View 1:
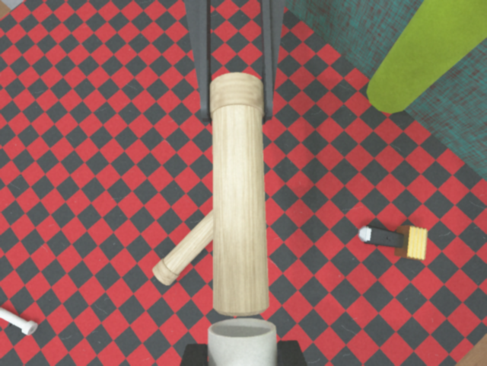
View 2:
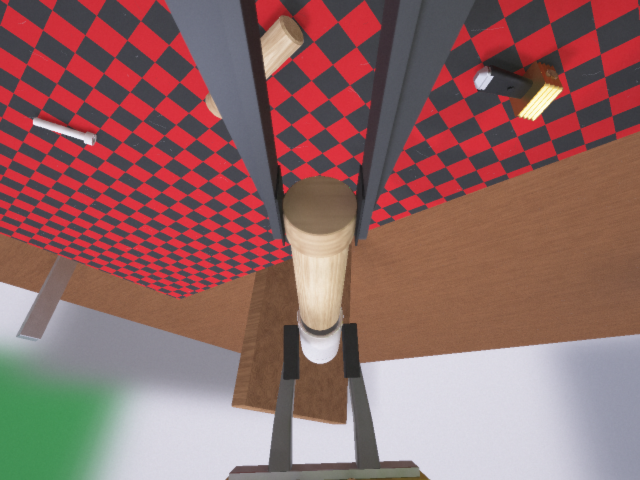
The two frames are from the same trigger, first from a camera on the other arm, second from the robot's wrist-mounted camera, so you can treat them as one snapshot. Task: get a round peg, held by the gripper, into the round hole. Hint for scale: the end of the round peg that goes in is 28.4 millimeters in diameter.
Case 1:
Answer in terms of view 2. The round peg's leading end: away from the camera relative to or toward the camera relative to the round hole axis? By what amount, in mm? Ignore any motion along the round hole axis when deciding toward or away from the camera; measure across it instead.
0.0 mm
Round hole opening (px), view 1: (242, 326)
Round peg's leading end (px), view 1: (241, 310)
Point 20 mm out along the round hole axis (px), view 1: (241, 285)
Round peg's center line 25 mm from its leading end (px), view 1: (240, 259)
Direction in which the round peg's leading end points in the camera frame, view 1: [0.02, 0.98, -0.20]
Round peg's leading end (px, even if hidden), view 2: (320, 311)
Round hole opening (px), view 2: (320, 315)
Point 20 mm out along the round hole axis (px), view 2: (320, 305)
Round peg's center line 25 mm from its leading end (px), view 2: (320, 297)
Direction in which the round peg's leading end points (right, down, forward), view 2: [0.00, 0.54, 0.84]
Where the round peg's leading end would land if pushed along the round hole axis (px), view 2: (320, 315)
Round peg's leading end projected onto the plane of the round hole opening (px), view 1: (241, 326)
